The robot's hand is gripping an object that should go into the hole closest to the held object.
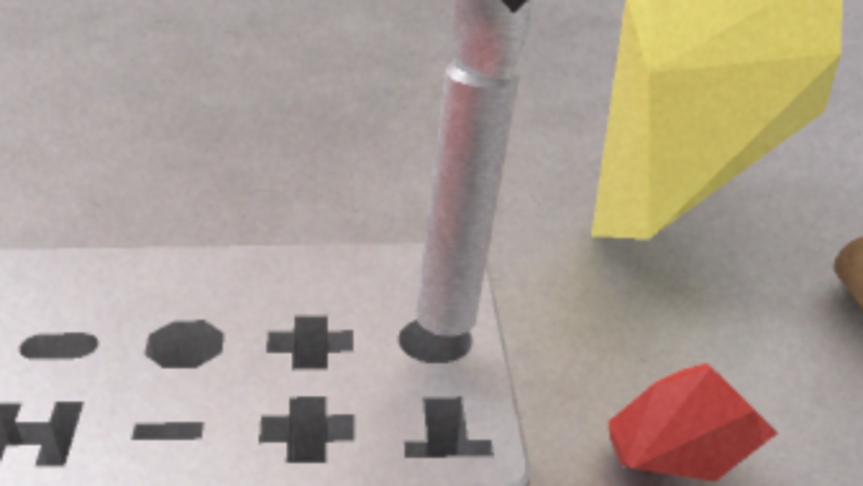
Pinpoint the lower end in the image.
[445, 322]
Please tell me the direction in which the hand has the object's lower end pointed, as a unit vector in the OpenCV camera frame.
[-0.06, 0.73, 0.68]
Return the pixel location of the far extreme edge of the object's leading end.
[446, 308]
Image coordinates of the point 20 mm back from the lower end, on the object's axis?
[460, 217]
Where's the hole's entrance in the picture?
[435, 339]
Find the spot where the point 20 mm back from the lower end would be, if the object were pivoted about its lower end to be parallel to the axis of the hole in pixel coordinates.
[452, 219]
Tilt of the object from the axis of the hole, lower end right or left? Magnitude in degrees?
4° left
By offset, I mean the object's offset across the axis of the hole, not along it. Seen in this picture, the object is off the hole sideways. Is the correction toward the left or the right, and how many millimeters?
Toward the left, 1.5 mm
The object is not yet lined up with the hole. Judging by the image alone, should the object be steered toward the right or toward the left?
Toward the left
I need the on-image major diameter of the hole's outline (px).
75
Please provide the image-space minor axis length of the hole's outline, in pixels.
46
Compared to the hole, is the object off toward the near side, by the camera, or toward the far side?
Toward the near side, 4.9 mm.
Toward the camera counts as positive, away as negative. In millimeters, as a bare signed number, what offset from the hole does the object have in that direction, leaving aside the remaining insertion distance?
4.9
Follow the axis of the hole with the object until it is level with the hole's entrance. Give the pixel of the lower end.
[442, 357]
